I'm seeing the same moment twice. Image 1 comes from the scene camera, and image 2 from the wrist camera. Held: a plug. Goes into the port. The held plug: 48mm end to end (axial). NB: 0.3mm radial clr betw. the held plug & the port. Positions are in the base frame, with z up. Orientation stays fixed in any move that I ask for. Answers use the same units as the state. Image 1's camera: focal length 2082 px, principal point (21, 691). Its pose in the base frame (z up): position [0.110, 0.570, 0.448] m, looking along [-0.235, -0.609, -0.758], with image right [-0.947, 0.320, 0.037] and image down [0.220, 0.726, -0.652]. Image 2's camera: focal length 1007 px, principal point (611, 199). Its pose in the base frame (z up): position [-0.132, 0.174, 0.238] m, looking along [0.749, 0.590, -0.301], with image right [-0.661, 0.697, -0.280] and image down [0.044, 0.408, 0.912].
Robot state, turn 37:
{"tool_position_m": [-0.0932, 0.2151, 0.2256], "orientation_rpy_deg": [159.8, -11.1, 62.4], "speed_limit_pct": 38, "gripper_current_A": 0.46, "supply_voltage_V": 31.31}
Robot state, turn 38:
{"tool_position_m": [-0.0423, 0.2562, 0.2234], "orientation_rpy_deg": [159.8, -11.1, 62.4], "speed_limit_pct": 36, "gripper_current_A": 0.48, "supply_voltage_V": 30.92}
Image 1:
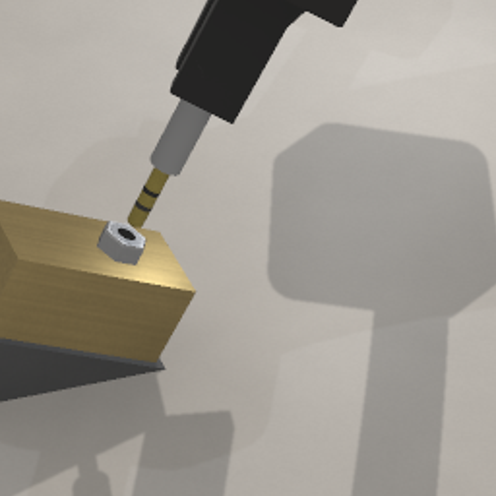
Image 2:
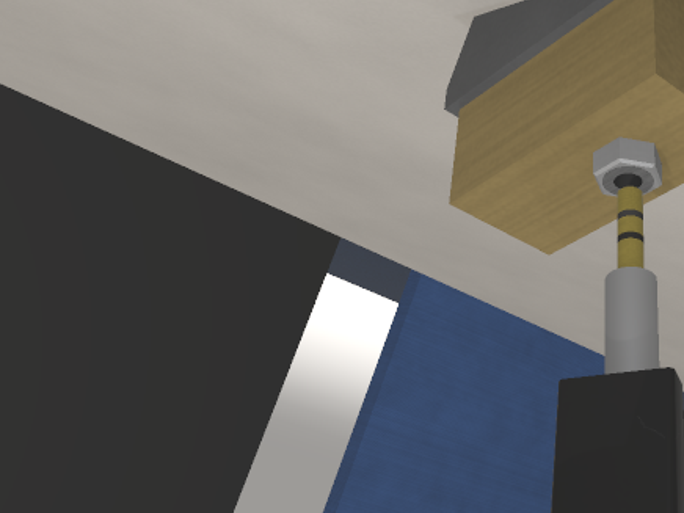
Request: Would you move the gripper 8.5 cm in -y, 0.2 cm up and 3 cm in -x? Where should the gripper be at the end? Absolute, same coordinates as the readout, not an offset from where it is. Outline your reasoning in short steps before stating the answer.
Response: Now at [-0.0423, 0.2562, 0.2234]
Move by [-0.0300, -0.0850, 0.0020]
x: -0.0423 - 0.0300 = -0.0723
y: 0.2562 - 0.0850 = 0.1712
z: 0.2234 + 0.0020 = 0.2254
=> [-0.0723, 0.1712, 0.2254]
